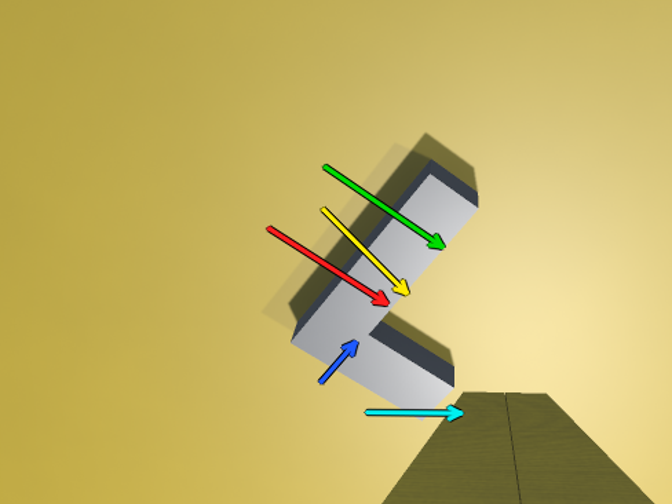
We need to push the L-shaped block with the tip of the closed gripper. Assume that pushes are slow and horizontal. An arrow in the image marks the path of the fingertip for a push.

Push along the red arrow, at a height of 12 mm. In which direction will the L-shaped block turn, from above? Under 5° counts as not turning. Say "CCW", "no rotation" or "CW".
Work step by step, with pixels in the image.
The push goes from [269, 228] to [386, 303].
In the image, it goes mostly right.
The center of mass is at [387, 302]. Projected to the push's height, it's at [386, 306].
The push's line passes through the center of mass.
Pushing right, through the center of mass, slides it with almost no turn.
Answer: no rotation
